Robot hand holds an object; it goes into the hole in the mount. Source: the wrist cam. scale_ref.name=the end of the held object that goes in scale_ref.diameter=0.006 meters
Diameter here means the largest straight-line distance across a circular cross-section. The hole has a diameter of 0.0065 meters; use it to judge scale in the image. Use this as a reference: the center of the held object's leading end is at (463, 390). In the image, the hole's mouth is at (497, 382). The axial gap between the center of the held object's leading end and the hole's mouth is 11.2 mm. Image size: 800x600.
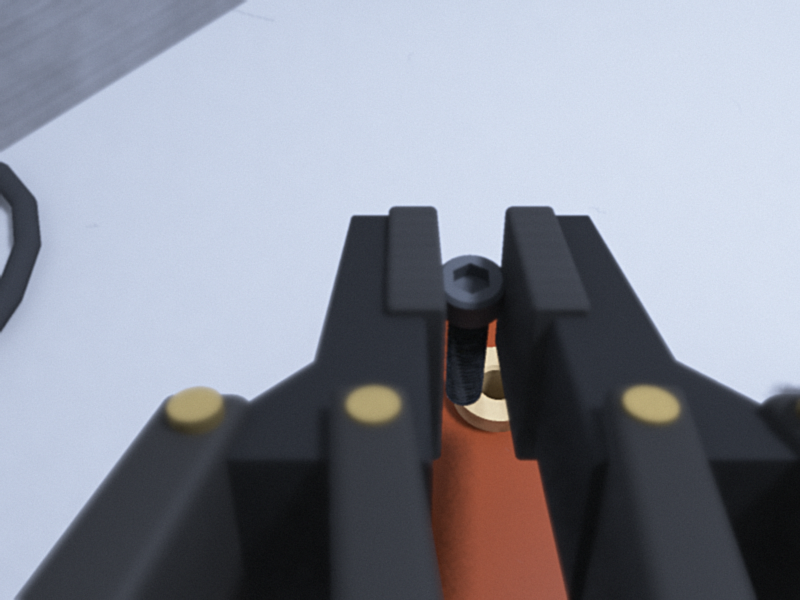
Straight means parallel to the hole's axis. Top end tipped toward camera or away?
toward

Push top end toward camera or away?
away

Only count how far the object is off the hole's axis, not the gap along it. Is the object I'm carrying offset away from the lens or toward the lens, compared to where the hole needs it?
It's offset toward the lens.

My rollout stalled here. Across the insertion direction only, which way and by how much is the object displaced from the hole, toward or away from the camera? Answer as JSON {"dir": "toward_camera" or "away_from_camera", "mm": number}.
{"dir": "toward_camera", "mm": 10.2}

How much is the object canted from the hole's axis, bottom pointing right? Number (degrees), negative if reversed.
1

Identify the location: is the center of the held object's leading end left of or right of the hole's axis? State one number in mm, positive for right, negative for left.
-5.3

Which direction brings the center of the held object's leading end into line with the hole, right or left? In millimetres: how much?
5.3 mm right
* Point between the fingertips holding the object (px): (467, 278)
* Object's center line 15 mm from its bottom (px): (467, 336)
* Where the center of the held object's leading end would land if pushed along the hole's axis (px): (459, 427)
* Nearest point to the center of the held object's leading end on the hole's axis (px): (503, 345)
